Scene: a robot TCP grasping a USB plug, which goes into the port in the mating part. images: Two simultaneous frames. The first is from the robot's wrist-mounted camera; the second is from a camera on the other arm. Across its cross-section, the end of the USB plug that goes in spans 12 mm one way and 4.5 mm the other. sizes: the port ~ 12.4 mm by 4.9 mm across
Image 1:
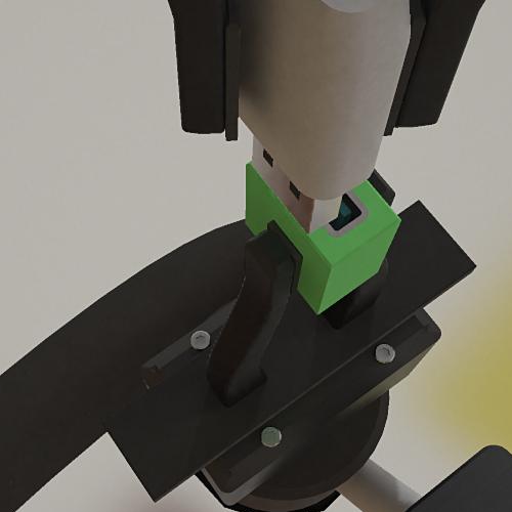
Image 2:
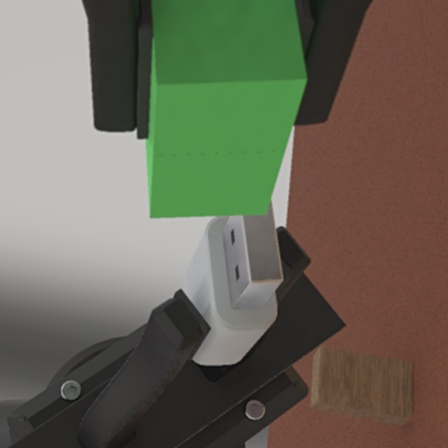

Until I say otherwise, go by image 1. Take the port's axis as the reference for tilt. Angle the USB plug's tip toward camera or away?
away
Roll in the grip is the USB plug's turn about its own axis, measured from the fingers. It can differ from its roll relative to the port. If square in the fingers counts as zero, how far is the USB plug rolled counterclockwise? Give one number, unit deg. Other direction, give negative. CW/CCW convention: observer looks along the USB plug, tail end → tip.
31
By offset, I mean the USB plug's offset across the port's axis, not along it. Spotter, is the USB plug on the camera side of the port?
Yes
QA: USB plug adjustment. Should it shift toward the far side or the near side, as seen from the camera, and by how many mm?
Far side, 8.9 mm
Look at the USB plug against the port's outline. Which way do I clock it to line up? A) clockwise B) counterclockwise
B
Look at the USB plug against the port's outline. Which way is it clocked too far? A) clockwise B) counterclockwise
A
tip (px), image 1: (293, 190)
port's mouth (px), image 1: (322, 190)
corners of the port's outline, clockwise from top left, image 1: (283, 168), (310, 150), (363, 213), (336, 232)
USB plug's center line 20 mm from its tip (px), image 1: (307, 88)
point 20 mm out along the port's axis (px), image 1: (336, 124)
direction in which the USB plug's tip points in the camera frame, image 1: [0.02, 0.45, 0.89]
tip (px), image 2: (261, 238)
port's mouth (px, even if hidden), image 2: (200, 140)
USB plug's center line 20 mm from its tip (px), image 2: (230, 287)
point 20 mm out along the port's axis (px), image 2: (189, 223)
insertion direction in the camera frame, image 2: [-0.04, -0.44, -0.90]
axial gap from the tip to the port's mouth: 18.5 mm
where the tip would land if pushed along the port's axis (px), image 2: (283, 163)
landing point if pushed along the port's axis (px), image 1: (286, 243)
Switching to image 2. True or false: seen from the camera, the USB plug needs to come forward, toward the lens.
False
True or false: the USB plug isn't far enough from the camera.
True
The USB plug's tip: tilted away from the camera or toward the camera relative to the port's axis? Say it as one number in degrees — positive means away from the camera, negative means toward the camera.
-4
